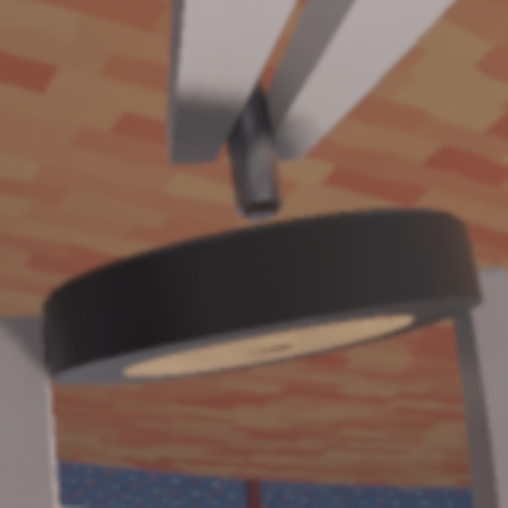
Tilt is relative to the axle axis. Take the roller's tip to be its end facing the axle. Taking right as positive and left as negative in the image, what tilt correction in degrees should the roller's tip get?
3°
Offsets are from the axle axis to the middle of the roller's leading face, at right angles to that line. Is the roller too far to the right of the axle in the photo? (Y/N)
N
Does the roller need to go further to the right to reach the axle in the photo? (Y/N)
Y
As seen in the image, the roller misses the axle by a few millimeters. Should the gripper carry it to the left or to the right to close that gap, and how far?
To the right, 2 mm
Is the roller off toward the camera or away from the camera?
toward the camera
